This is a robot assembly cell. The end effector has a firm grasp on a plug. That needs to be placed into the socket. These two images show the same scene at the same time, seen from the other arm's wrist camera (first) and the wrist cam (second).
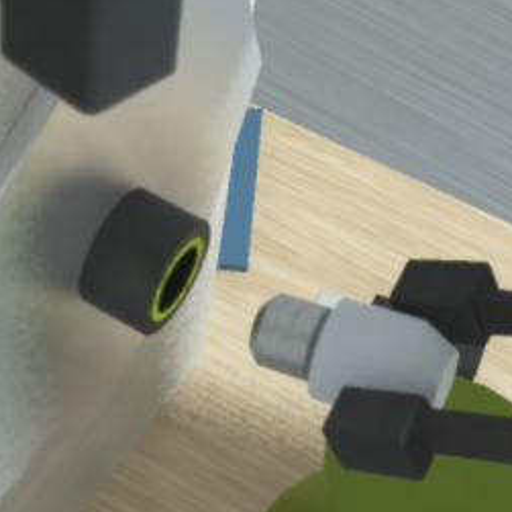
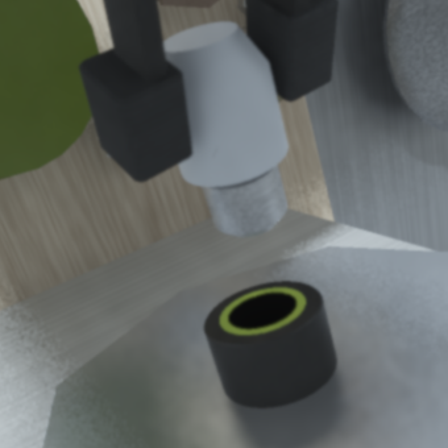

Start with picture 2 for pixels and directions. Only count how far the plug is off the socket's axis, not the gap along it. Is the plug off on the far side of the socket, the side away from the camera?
No
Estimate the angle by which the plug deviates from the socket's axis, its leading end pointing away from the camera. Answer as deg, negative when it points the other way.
11
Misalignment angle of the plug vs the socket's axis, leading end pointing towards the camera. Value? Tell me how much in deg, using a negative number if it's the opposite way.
-11
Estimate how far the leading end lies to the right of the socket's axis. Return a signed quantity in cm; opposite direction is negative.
0.3
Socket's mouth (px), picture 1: [177, 279]
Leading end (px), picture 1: [260, 326]
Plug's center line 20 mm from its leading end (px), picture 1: [360, 358]
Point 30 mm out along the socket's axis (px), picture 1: [311, 352]
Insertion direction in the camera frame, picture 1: [-0.81, -0.50, 0.31]
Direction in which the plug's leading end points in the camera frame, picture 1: [-0.85, -0.33, 0.41]
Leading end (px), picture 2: [253, 222]
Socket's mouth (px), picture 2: [262, 310]
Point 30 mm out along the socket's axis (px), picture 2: [223, 173]
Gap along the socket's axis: 2.0 cm
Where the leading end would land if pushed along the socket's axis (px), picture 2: [277, 309]
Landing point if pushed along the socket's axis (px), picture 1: [173, 278]
